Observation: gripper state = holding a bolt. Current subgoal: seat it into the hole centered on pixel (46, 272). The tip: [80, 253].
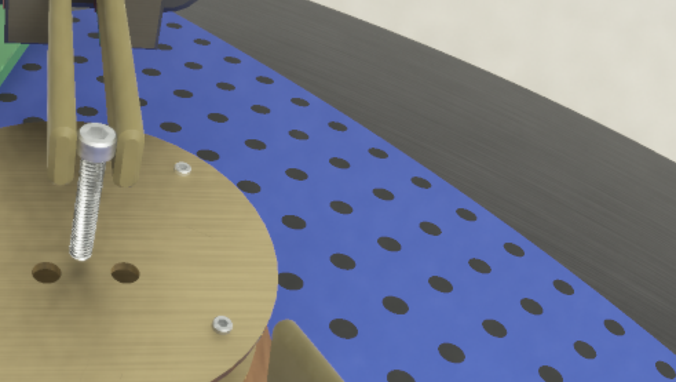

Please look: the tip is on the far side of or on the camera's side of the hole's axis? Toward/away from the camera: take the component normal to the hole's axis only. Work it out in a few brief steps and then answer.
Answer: Tip at [80, 253], hole at [46, 272]
Gap along the axis ≈ 2.6 mm
Pushed straight in, it lands at [79, 261]
Its miss has a component of 14.1 px away from the camera
Scale that way ≈ 3.36 px/mm
Offset = 14.1 / 3.36 = 4.2 mm
=> Far side
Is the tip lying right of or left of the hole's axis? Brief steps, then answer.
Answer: Tip at [80, 253], hole at [46, 272]
Gap along the axis ≈ 2.6 mm
Pushed straight in, it lands at [79, 261]
Its miss has a component of 31.5 px right
Scale that way ≈ 4.66 px/mm
Offset = 31.5 / 4.66 = 6.8 mm
=> Right
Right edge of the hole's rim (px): [61, 274]
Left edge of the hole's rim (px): [31, 271]
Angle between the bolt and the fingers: 87°
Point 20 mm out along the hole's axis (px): [52, 202]
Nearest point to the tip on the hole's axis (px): [47, 264]
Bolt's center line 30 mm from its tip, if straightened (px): [93, 141]
